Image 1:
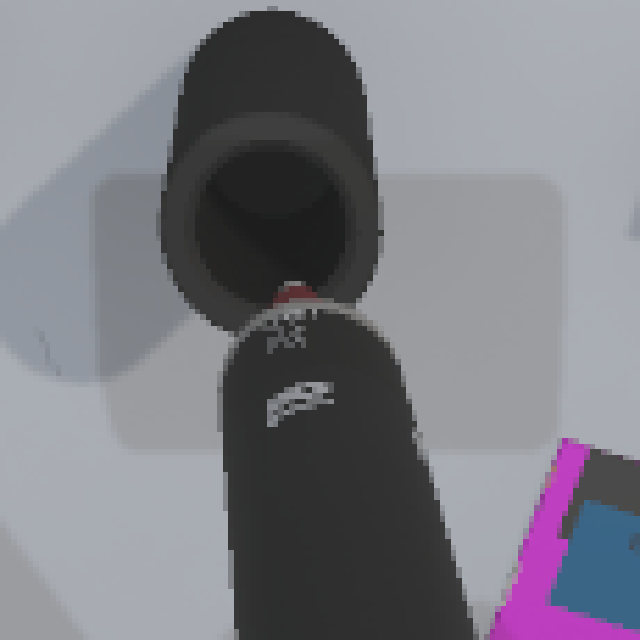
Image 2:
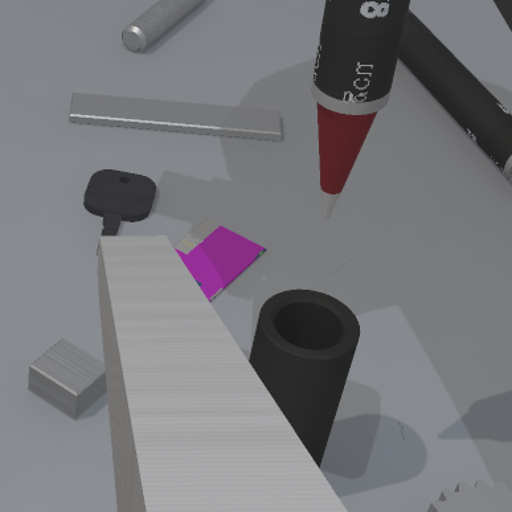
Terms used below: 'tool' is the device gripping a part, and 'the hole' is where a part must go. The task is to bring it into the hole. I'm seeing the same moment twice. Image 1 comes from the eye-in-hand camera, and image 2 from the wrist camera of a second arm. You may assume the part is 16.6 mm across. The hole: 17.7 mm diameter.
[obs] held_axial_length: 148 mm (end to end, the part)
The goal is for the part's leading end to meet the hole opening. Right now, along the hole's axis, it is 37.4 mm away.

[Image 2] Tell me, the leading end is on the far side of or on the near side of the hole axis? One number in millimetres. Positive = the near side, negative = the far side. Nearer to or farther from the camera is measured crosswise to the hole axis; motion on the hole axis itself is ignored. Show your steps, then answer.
Image 2: leading end at (325, 216), hole at (309, 322)
Image 1: leading end at (292, 287), hole at (271, 231)
Let g be the gap along the axis, d the offset away from image 2's camera, and s the offset to the right in image 2
s ≈ -2.6 mm
In image 2 it looks 25.0 mm out along the axis: 0.74 g + 0.67 d = 25.0
In image 1 it looks 5.3 mm out along the axis: 0.25 g + 0.97 d + 0.09 s = 5.3
Solving: g = 37.3 mm, d = -3.9 mm
Answer: +3.9
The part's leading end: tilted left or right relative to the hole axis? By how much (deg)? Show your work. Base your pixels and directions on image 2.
Leading end at (325, 216)
50 mm back along its center line: (362, 29)
If it were straight, that would be at (373, 31)
The difference has a component of 11.3 px left
At about 4.92 px/mm, that's 11.3 / 4.92 = 2.3 mm
Its tail end leans asin(2.3 / 50) = 3° that way, so its leading end points right
Answer: 3 degrees right
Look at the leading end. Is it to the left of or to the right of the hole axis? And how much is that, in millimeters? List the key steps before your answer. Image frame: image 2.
Leading end at (325, 216), hole at (309, 322)
Gap along the axis ≈ 37.4 mm
Pushed straight in, it lands at (297, 329)
Its miss has a component of 10.5 px left
Scale that way ≈ 3.99 px/mm
Offset = 10.5 / 3.99 = 2.6 mm
Answer: 2.6 mm left
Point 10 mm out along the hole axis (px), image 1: (270, 254)
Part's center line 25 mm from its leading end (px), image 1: (305, 362)
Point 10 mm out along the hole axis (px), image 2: (317, 294)
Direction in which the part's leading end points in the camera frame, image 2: [0.02, 0.74, 0.67]
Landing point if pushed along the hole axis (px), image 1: (291, 195)
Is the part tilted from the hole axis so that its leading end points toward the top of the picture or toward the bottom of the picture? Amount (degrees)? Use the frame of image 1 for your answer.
0 degrees
